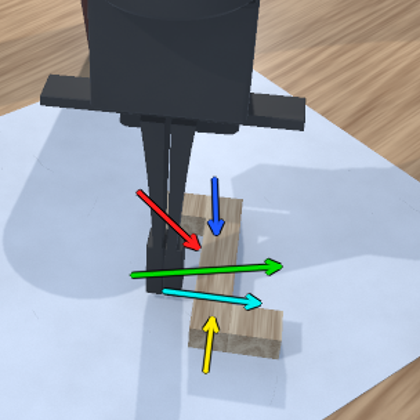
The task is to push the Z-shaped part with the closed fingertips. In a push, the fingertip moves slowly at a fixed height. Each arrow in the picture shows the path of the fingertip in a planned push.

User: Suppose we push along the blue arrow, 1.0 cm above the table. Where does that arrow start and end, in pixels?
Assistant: From (214, 179) to (216, 232)

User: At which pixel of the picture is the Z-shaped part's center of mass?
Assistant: (217, 268)

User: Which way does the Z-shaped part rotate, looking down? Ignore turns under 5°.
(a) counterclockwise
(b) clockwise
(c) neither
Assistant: c
